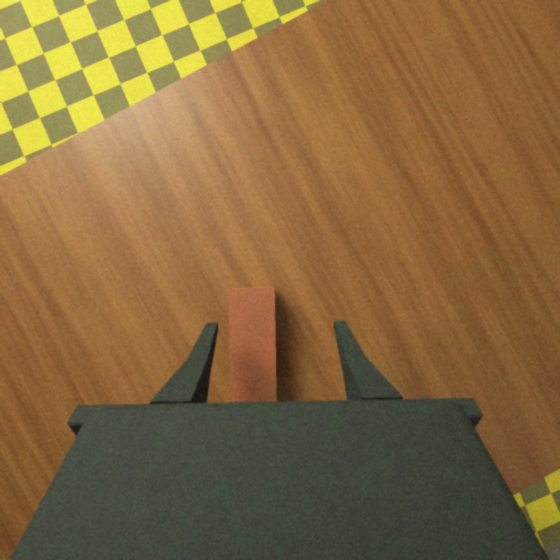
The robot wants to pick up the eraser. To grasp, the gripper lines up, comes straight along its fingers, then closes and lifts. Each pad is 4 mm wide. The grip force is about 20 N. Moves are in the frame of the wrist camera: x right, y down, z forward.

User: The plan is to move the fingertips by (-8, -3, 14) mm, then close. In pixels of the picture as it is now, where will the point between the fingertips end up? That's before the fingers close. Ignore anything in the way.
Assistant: (259, 314)

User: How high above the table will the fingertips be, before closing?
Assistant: 11 mm

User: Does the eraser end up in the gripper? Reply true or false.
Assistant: true
